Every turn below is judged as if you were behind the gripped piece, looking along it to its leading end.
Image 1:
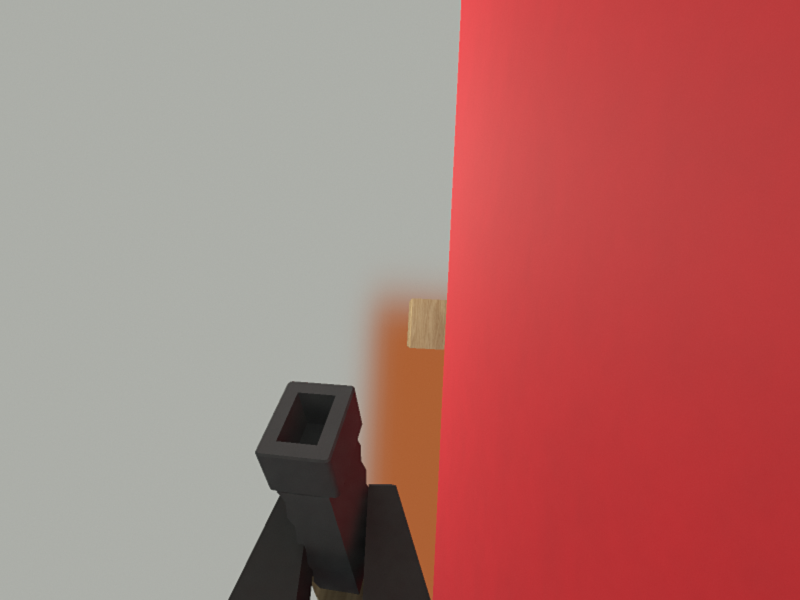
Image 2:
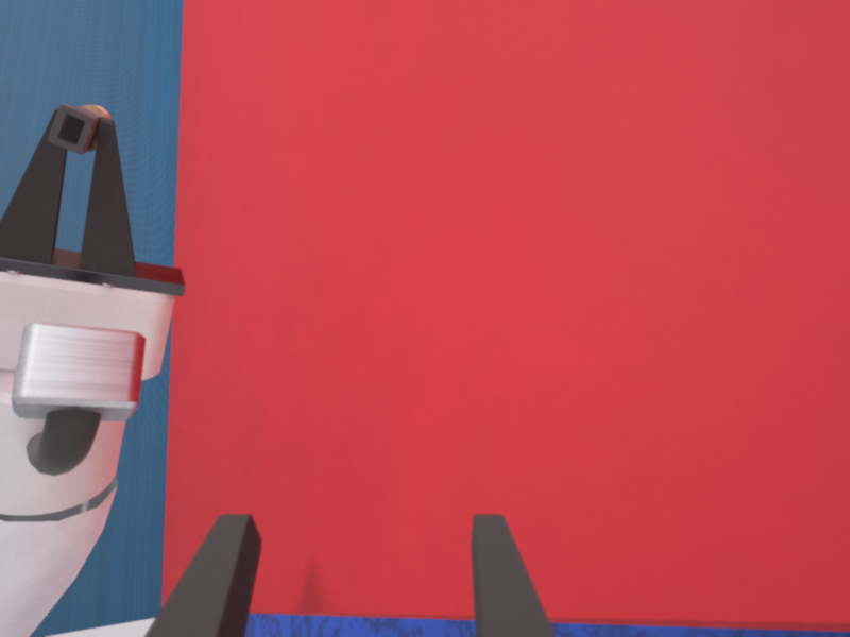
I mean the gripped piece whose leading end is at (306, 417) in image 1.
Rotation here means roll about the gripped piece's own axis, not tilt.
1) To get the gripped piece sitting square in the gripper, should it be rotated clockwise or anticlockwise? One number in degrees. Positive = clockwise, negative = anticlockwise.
11
